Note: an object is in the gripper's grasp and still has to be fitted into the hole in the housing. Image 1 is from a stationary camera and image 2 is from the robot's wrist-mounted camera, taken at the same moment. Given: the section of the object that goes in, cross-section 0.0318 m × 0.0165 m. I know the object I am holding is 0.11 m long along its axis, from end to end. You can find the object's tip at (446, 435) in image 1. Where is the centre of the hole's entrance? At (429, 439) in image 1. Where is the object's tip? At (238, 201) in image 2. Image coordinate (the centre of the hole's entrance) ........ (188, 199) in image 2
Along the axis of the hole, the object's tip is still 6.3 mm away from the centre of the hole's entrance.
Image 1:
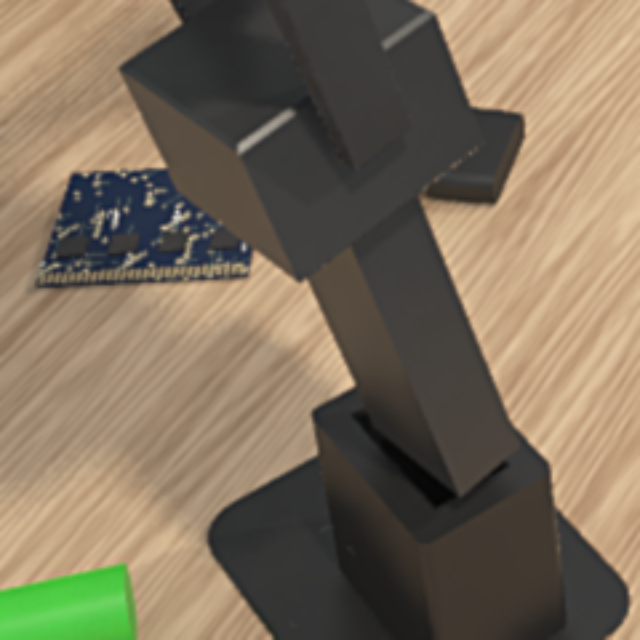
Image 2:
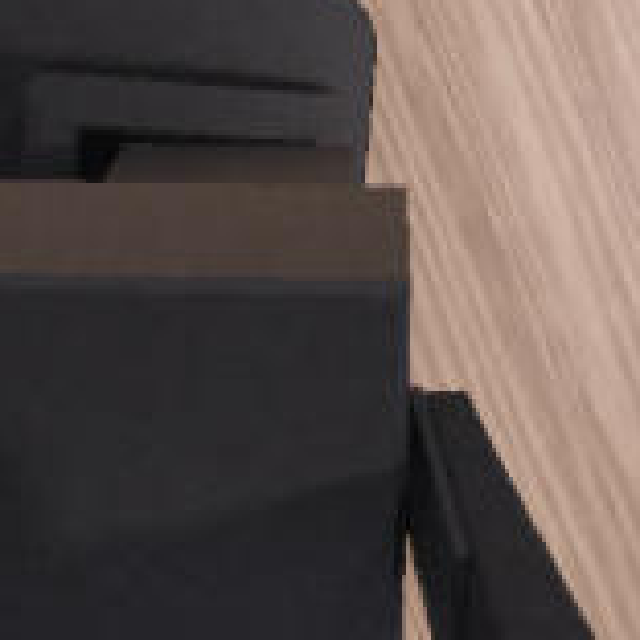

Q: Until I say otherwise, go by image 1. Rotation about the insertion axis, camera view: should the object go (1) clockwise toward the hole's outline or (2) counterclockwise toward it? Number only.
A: 1
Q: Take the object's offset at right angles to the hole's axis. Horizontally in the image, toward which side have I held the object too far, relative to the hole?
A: The right.
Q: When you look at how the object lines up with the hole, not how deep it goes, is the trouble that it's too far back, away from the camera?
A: No
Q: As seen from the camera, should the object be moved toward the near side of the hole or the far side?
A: far
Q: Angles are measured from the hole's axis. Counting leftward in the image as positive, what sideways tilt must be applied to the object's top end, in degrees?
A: -11°
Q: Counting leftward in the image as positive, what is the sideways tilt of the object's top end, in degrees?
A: 11°
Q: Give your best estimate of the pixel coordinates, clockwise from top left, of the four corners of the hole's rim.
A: (356, 415), (423, 378), (504, 465), (435, 505)
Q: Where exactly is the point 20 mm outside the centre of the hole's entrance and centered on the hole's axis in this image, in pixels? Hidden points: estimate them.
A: (419, 372)
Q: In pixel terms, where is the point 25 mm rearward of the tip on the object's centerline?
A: (410, 353)
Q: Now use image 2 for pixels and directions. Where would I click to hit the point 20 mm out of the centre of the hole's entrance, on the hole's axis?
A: (191, 214)
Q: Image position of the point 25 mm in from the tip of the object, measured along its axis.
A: (224, 251)
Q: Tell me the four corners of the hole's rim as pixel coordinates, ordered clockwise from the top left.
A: (78, 130), (306, 148), (295, 266), (70, 249)
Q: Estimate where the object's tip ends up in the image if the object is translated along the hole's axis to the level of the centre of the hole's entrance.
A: (236, 197)
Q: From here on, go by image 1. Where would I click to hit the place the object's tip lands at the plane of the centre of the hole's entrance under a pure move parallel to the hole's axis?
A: (449, 456)
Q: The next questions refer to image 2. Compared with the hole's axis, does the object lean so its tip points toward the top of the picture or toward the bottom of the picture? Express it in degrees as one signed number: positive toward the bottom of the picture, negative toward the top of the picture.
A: -9
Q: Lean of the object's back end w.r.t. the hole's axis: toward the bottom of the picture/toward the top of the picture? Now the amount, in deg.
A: 9 deg down
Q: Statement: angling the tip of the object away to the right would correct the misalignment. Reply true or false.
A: false
